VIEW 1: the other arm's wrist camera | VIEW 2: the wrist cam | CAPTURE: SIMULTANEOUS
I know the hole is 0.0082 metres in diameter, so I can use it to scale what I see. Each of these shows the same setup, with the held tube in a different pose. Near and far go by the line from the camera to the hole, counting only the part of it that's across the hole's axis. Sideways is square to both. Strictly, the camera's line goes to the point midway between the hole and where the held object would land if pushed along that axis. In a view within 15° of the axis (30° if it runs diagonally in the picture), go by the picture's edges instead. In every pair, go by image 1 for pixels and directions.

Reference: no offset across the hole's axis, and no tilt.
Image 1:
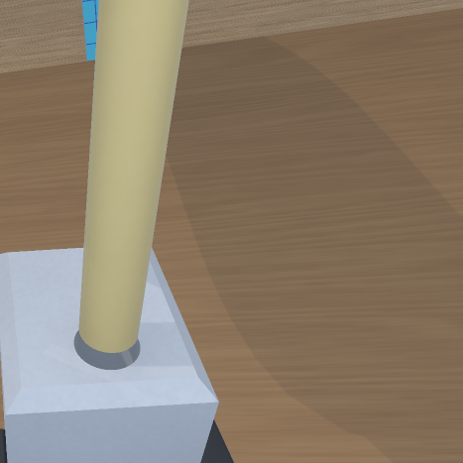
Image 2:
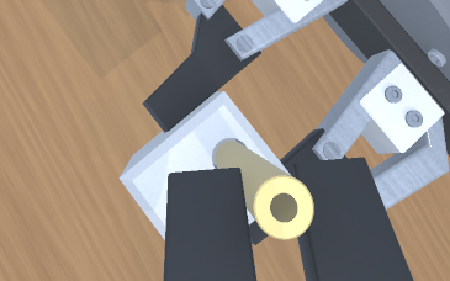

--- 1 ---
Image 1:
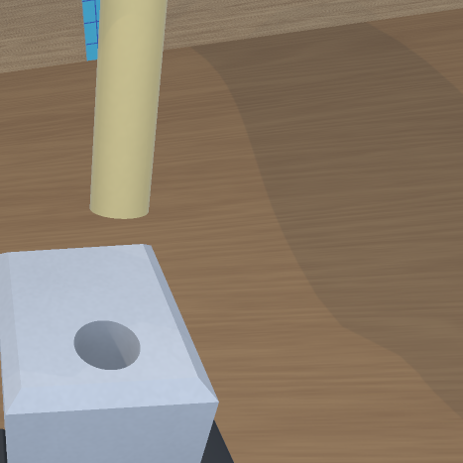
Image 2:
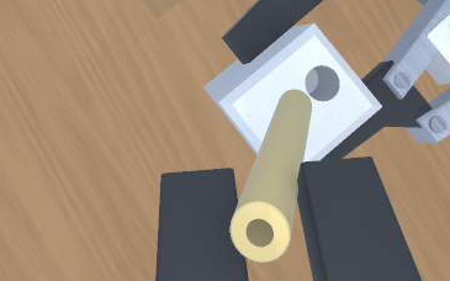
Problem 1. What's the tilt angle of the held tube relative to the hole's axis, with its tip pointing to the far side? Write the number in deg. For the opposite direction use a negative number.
-16

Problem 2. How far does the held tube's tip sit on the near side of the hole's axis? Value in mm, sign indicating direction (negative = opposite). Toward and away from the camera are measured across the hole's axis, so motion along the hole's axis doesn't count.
-9.9
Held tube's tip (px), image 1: [118, 209]
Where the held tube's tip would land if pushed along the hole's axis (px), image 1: [110, 290]
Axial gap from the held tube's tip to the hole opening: 13.8 mm

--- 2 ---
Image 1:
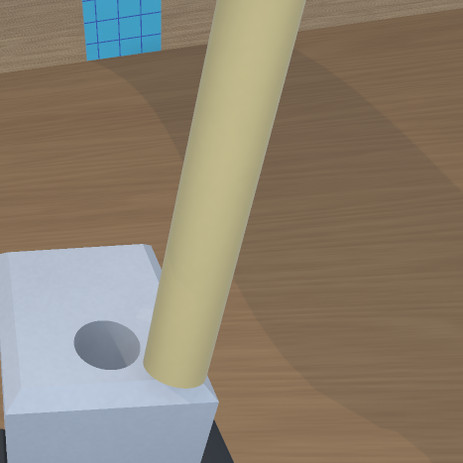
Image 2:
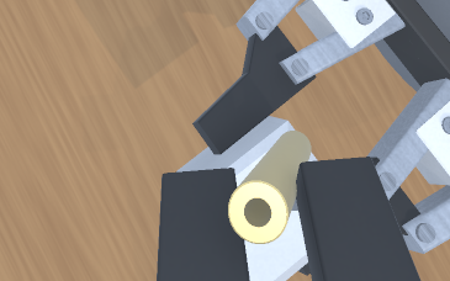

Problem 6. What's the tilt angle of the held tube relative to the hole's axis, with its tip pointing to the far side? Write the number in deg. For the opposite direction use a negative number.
-14

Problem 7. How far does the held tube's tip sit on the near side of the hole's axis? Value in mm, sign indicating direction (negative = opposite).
2.5
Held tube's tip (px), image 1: [174, 368]
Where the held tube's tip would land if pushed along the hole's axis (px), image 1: [173, 373]
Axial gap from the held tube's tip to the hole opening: 1.0 mm

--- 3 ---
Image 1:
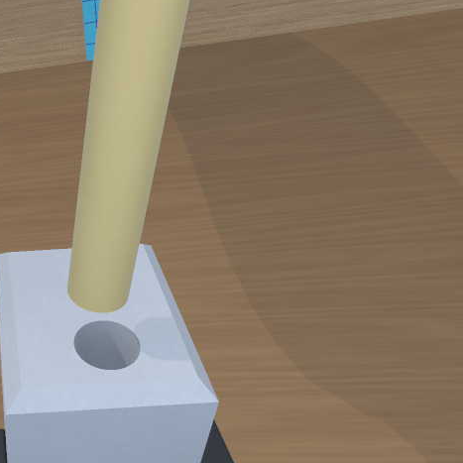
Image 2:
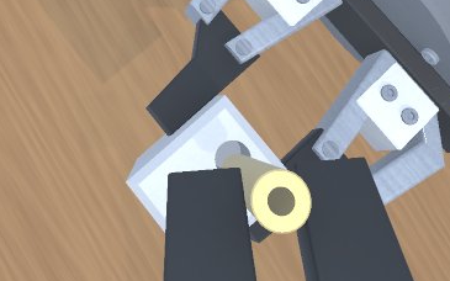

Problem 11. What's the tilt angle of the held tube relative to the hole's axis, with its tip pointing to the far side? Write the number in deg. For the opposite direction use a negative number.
0

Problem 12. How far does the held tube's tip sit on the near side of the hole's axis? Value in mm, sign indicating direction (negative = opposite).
-0.6
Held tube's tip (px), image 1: [97, 291]
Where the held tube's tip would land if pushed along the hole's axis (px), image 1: [93, 338]
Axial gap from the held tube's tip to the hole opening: 8.2 mm

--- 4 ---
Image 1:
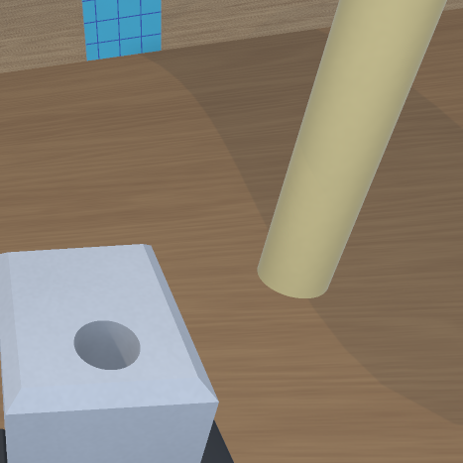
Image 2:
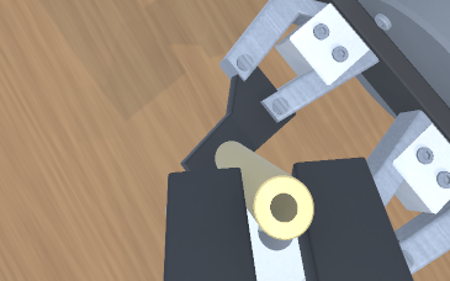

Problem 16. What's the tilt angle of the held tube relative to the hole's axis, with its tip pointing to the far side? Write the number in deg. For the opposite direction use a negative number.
0
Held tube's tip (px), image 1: [292, 276]
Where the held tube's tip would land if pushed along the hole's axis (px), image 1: [267, 345]
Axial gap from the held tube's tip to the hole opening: 11.3 mm
